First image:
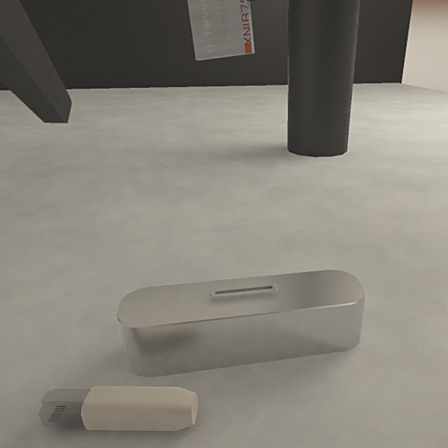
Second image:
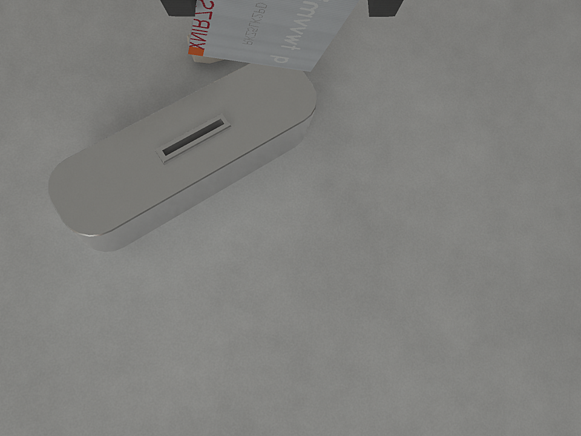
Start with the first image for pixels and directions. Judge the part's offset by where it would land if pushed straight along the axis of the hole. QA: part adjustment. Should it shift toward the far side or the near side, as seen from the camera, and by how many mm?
Near side, 26.9 mm
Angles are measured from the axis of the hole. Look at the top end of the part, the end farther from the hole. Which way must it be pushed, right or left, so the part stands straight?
Right
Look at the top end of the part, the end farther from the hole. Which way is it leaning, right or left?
Left
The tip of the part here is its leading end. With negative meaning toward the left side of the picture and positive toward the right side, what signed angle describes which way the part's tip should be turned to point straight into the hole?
-4°
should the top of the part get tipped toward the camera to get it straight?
yes
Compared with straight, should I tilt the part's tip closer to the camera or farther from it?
Farther from the camera.
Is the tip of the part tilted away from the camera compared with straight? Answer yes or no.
no
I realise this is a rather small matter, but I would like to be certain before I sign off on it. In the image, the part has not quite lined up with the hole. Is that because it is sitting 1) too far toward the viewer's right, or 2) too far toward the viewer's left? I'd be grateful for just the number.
2
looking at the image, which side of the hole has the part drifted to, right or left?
left
